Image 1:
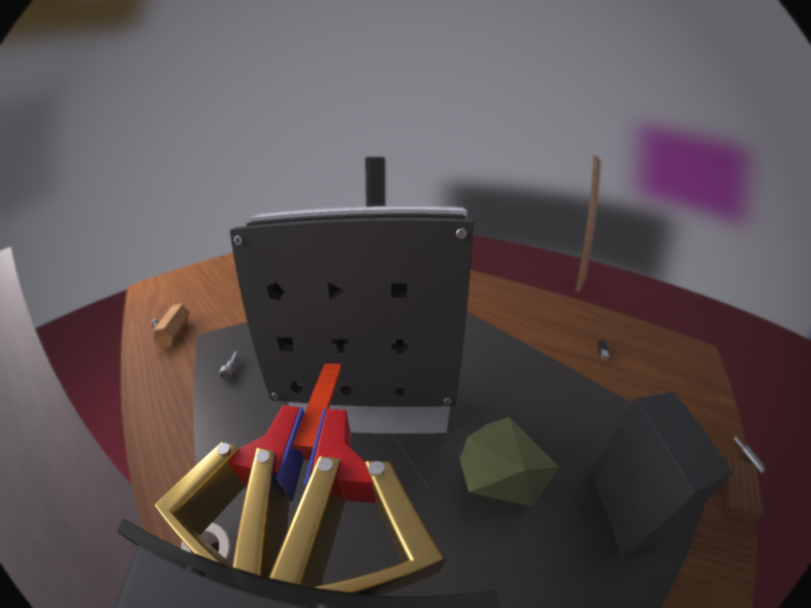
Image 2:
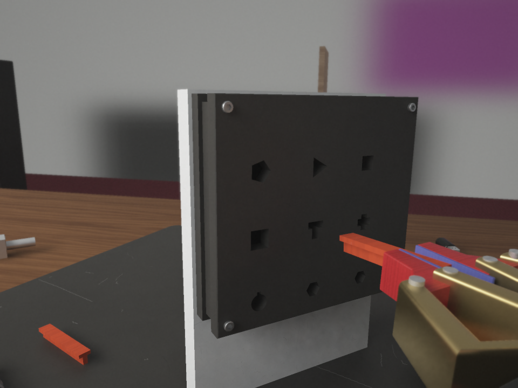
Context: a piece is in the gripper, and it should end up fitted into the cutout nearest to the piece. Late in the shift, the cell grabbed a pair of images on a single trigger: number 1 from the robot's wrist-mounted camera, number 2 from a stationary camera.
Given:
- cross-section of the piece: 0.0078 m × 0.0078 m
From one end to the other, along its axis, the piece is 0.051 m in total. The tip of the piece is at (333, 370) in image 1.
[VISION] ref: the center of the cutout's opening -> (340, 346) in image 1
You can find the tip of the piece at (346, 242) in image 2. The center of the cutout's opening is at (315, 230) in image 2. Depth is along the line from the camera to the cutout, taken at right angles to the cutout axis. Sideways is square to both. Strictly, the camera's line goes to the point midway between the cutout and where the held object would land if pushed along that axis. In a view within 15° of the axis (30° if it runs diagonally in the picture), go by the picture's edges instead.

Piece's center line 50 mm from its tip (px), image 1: (306, 451)
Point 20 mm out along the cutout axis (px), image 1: (332, 368)
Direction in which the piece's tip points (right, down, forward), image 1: [-0.01, -0.36, 0.93]
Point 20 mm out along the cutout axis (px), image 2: (341, 241)
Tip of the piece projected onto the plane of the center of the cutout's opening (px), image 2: (317, 229)
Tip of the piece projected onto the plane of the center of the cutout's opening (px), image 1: (342, 345)

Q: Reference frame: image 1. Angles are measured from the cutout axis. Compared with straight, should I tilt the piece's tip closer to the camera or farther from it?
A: Closer to the camera.

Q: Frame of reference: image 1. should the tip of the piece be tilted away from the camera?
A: no

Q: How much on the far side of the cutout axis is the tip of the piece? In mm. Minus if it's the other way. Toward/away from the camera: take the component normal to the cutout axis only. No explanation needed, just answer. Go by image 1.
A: 0
